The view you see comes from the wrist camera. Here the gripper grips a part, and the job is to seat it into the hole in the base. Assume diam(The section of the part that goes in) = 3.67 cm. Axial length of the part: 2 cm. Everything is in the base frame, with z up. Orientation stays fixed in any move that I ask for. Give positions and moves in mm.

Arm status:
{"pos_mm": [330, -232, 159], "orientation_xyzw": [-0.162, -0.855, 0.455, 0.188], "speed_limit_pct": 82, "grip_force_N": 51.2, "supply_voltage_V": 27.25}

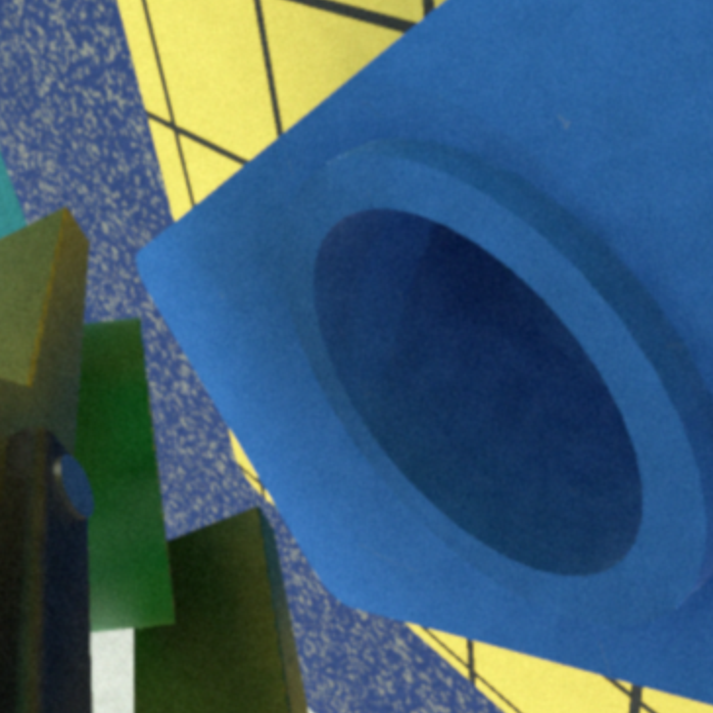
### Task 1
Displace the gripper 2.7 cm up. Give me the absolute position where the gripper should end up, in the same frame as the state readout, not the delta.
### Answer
[330, -232, 186]
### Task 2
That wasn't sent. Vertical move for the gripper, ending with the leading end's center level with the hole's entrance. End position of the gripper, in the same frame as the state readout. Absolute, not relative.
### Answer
[330, -232, 136]
